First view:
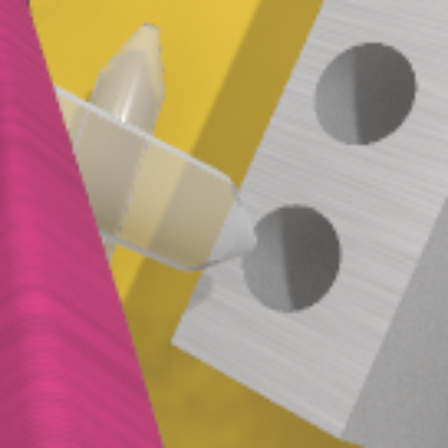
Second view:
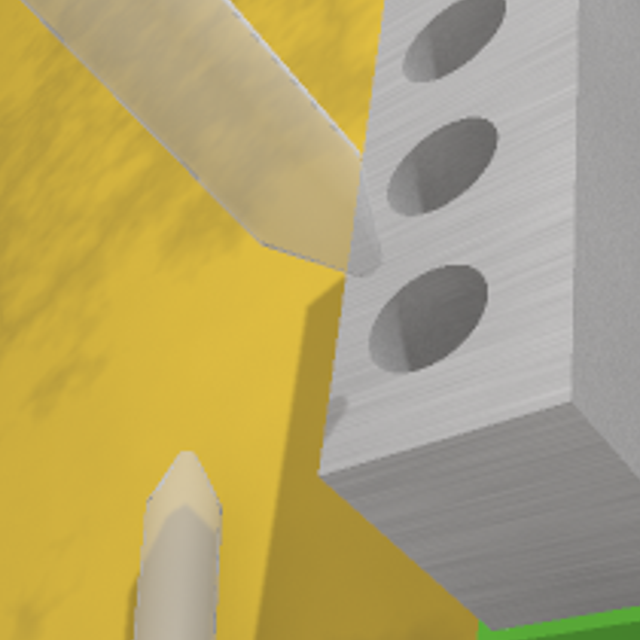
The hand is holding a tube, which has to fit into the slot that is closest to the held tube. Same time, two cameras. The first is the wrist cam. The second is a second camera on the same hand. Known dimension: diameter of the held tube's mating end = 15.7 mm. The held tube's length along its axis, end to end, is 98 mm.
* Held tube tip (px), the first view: (245, 241)
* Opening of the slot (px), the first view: (290, 258)
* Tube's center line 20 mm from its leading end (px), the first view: (173, 208)
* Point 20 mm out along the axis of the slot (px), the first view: (223, 227)
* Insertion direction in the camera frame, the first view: [0.67, 0.34, 0.65]
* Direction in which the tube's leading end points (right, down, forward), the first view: [0.67, 0.35, 0.66]
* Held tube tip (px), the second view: (369, 265)
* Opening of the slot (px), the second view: (426, 318)
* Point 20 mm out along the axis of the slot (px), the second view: (340, 225)
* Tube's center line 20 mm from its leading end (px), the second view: (276, 164)
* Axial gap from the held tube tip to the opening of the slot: 12.8 mm
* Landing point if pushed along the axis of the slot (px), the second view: (423, 323)
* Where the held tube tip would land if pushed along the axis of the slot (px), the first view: (286, 260)

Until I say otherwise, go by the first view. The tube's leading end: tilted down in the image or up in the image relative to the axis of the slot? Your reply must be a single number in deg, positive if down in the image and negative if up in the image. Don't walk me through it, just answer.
0
